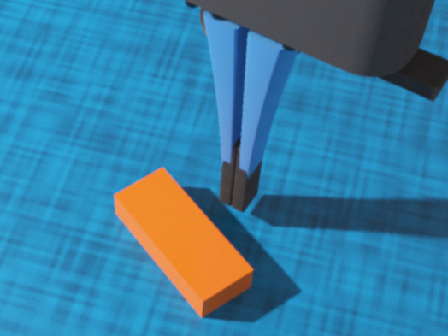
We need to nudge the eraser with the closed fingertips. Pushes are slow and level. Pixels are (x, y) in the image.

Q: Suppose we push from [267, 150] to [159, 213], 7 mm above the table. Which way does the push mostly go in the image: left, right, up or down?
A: left

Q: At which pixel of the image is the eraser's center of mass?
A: [181, 240]

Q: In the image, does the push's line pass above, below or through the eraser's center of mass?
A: Above it

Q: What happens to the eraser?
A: It slides, and turns counterclockwise by about 30° (seen from above).
